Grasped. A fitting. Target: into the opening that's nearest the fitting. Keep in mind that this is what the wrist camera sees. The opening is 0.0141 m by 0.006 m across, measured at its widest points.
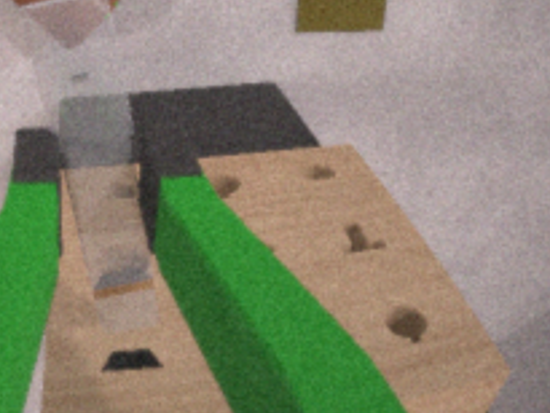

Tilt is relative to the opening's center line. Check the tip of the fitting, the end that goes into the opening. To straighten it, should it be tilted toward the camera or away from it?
Away from it
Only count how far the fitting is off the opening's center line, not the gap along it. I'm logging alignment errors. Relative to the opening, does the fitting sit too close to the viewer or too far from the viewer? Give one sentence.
It sits too far from the viewer.
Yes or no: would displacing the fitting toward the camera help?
Yes
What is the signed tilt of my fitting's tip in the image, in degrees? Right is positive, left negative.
7.0°
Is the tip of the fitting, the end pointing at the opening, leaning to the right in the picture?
Yes
